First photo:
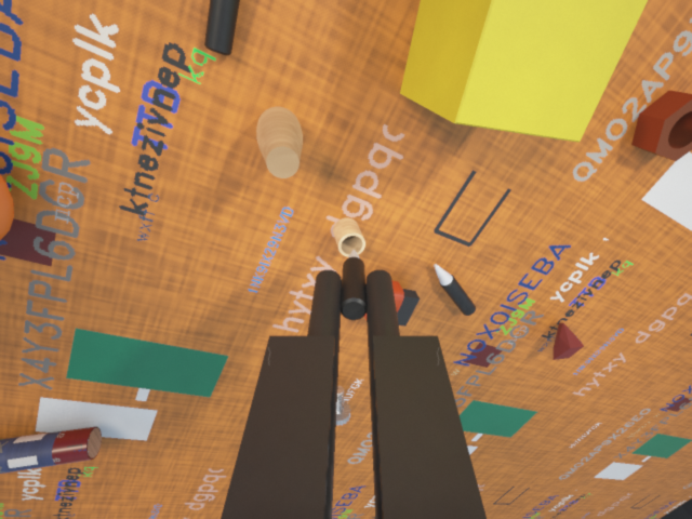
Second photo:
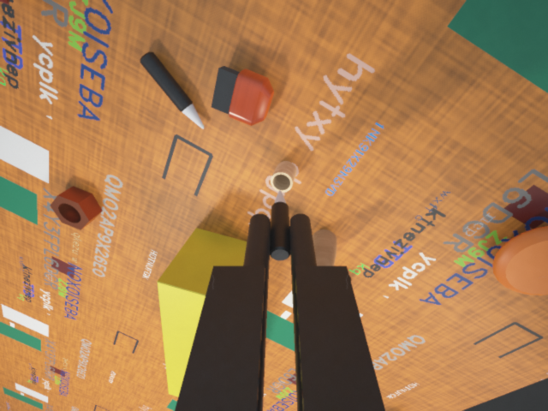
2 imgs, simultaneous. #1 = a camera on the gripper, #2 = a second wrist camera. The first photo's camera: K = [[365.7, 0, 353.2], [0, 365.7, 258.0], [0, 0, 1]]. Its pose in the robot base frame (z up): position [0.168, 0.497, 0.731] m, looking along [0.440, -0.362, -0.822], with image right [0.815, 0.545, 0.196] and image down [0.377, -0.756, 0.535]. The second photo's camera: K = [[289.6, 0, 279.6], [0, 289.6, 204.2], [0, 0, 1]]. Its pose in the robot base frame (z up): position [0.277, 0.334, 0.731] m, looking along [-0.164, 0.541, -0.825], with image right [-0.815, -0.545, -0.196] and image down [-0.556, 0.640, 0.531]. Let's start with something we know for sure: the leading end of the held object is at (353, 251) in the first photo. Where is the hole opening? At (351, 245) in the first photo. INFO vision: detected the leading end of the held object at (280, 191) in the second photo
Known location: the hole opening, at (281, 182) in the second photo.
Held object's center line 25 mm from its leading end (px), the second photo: (280, 217)
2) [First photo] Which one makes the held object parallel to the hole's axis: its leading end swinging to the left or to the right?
Left
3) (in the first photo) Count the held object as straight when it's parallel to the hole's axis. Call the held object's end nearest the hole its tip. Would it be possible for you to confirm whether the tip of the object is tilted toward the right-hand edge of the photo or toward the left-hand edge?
It is tilted toward the right-hand edge.
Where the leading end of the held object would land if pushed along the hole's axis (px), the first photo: (350, 242)
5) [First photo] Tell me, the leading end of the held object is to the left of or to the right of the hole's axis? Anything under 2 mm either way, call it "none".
none
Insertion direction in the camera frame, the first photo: [-0.20, -0.54, 0.82]
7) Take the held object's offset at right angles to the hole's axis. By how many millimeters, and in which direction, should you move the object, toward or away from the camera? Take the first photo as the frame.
2 mm away from the camera
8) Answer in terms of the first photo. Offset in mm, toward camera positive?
2 mm
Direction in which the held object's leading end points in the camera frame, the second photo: [0.00, -0.63, 0.78]
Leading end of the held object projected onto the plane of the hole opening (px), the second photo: (282, 184)
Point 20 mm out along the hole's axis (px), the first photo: (359, 265)
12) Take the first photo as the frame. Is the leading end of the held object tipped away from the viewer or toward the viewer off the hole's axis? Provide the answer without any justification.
Away
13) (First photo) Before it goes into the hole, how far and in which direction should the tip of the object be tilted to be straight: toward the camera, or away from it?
10° toward the camera
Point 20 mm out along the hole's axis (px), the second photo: (275, 197)
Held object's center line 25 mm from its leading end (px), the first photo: (353, 274)
